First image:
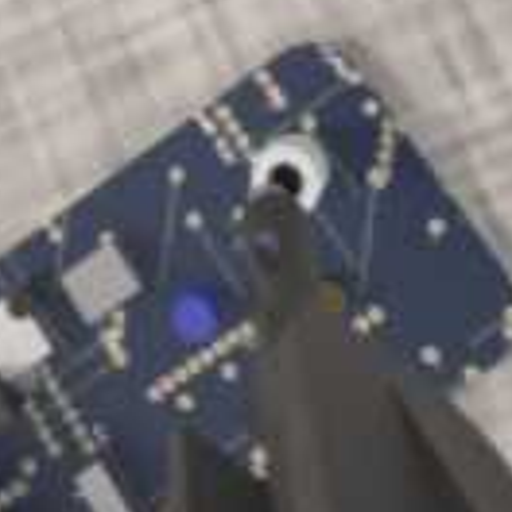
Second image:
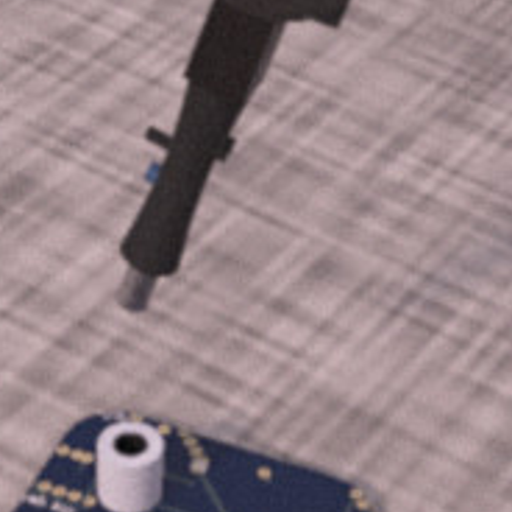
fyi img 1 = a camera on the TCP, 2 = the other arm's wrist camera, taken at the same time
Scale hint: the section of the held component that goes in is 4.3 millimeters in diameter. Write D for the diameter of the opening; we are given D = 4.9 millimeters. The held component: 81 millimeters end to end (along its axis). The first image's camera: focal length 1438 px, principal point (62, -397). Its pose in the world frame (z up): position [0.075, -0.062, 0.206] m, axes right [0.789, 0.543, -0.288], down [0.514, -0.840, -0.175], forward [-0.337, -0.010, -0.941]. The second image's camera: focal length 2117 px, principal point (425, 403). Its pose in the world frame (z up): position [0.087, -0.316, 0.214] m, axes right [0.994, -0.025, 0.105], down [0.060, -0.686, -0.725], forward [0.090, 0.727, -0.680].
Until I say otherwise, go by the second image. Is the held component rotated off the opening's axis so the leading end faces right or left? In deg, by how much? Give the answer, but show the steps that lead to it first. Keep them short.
Leading end at (131, 301)
30 mm back along its center line: (205, 121)
If it were straight, that would be at (133, 109)
The difference has a component of 72.0 px right
At about 8.43 px/mm, that's 72.0 / 8.43 = 8.5 mm
Its tail end leans asin(8.5 / 30) = 16° that way, so its leading end points left
Final answer: 16° left
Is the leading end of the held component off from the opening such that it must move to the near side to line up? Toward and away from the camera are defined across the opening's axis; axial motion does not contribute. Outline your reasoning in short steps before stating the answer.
The second image: leading end at (131, 301), opening at (130, 444)
The first image: leading end at (267, 200), opening at (285, 181)
Let g be the gap along the axis, d the offset away from the second image's camera, and s the offset to the right in the second image
s ≈ -0.2 mm
In the second image it looks 18.2 mm out along the axis: 0.71 g + 0.7 d = 18.2
In the first image it looks 2.8 mm out along the axis: 0.24 g - 0.97 d - 0.09 s = 2.8
Solving: g = 22.9 mm, d = 2.8 mm
Final answer: yes
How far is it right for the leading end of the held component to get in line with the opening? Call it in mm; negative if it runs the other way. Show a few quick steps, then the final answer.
Leading end at (131, 301), opening at (130, 444)
Gap along the axis ≈ 22.8 mm
Pushed straight in, it lands at (129, 429)
Its miss has a component of 1.4 px left
Scale that way ≈ 7.45 px/mm
Offset = 1.4 / 7.45 = 0.2 mm
Final answer: 0.2
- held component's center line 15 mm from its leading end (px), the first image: (282, 255)
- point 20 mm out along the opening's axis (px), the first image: (260, 217)
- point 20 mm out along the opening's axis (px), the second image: (132, 332)
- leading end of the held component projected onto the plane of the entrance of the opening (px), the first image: (295, 161)
